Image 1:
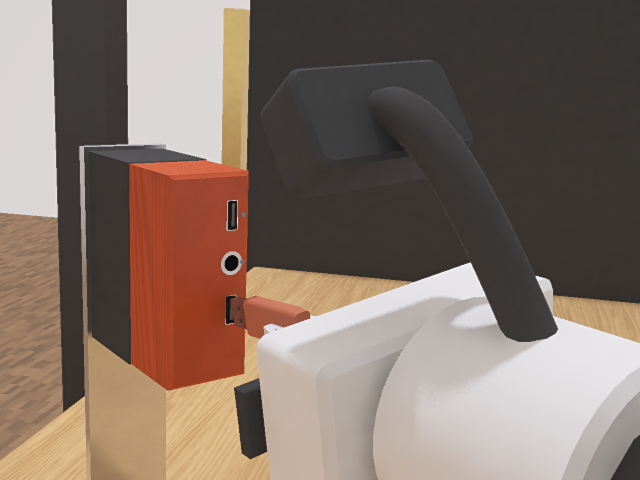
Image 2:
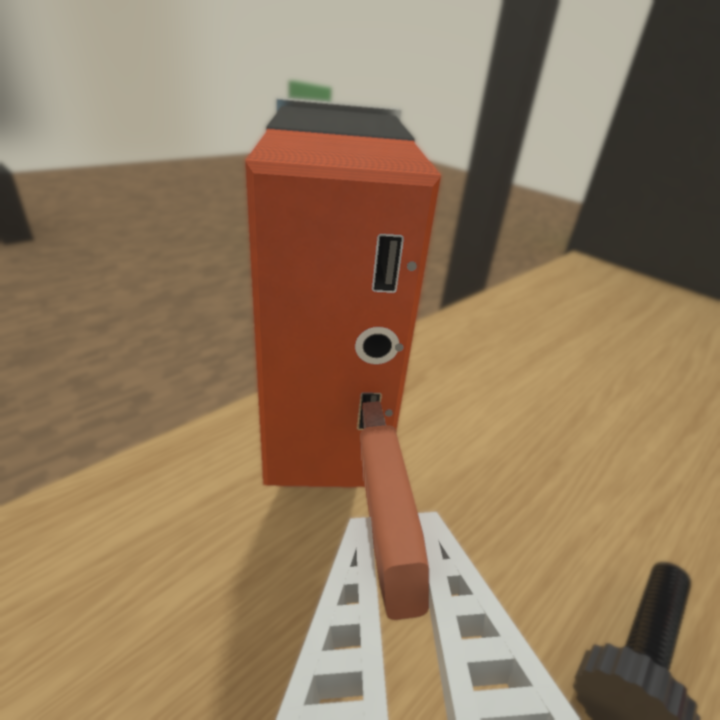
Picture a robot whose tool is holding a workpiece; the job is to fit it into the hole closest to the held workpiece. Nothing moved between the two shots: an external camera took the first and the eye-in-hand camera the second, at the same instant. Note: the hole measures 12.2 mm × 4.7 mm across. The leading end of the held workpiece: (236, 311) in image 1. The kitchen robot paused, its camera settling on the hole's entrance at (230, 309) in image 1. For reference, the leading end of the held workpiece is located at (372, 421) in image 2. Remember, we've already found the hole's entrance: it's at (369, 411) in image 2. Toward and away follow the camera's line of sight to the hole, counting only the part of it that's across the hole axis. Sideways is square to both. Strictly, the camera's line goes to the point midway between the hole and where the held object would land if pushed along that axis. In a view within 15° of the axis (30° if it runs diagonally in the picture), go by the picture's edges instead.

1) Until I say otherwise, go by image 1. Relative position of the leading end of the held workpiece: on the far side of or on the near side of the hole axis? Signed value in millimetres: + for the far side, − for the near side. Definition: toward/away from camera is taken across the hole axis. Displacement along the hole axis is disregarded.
0.3
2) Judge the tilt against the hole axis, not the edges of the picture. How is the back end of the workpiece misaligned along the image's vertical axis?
Tilted up
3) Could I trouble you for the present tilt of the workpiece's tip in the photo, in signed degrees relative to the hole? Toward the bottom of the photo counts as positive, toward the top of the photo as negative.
+6°
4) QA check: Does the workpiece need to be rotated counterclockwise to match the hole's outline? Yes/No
No
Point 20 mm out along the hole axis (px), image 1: (255, 322)
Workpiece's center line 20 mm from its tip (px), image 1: (264, 318)
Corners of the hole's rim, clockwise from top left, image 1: (226, 296), (235, 295), (235, 322), (225, 324)
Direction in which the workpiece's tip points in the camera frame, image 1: [-0.63, -0.09, 0.77]
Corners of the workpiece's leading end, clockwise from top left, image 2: (362, 402), (380, 400), (382, 438), (365, 440)
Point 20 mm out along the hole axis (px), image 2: (375, 470)
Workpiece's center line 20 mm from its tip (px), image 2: (383, 477)
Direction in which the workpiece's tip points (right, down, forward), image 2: [-0.10, -0.49, 0.87]
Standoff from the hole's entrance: 4.0 mm
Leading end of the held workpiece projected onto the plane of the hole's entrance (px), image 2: (371, 410)
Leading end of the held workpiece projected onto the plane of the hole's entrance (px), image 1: (231, 308)
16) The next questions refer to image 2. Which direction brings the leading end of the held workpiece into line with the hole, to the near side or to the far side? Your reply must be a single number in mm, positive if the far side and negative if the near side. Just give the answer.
0.3
